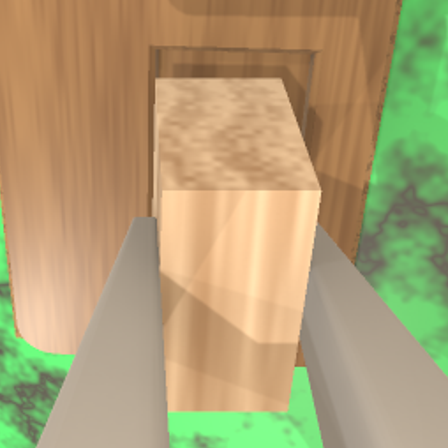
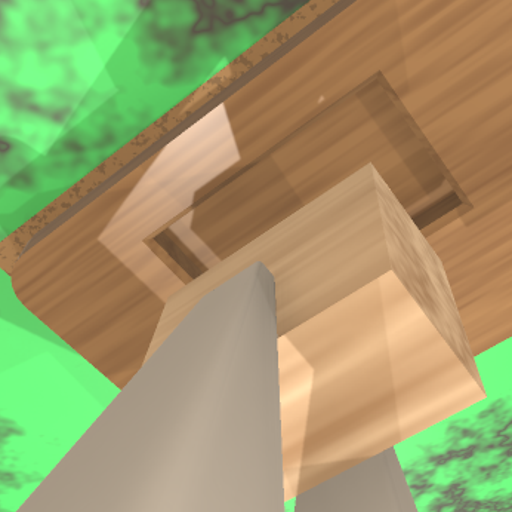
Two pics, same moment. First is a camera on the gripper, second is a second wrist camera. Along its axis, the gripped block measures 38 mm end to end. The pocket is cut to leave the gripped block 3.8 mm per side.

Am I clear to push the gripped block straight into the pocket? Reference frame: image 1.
Not yet. Tilt the gripped block's back end 5.1 degrees left, pivoting on its leading end. Shift the gripped block 3.1 mm right and 4.1 mm away from the camera. Then guide it straight in.
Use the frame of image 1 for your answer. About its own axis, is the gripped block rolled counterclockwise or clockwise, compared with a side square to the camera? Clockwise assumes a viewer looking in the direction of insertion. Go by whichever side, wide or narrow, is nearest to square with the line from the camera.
Clockwise
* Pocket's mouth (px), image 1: (226, 173)
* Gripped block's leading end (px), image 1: (211, 185)
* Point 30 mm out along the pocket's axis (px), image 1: (227, 258)
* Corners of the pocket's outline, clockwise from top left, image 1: (155, 52), (315, 56), (287, 276), (153, 270)
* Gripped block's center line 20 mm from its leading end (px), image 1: (220, 245)
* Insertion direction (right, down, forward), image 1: [0.09, -0.57, 0.82]
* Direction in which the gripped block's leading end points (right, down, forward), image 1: [0.00, -0.57, 0.82]
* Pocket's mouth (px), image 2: (306, 224)
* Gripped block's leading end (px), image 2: (302, 279)
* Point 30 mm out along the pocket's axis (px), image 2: (313, 316)
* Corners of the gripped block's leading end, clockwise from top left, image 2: (168, 296), (370, 162), (441, 261), (243, 379)
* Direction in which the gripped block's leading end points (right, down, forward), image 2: [0.04, -0.45, 0.89]
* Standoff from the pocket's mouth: 11.7 mm
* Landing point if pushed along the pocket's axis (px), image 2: (300, 246)
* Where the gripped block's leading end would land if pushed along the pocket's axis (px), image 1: (211, 156)
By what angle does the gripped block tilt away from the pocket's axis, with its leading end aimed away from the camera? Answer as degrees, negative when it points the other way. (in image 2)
4.3
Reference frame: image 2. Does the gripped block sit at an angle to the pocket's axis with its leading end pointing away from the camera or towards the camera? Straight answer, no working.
Away
